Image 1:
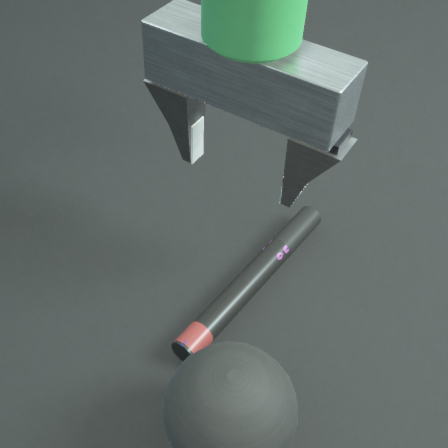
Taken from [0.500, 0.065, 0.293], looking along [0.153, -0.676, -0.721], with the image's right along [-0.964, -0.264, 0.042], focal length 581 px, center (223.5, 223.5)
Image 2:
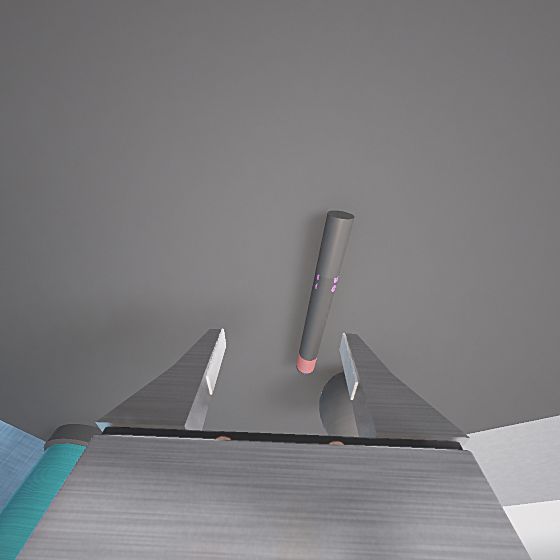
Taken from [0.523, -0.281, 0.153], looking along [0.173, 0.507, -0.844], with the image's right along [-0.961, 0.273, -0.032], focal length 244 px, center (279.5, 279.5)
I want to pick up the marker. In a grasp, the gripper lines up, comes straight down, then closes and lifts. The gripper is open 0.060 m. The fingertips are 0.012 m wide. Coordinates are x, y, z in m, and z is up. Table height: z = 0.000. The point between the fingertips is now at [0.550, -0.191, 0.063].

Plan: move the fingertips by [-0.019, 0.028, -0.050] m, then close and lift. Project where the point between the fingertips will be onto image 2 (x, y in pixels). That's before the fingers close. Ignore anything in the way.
[319, 310]

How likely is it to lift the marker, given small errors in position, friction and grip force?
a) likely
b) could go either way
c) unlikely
b
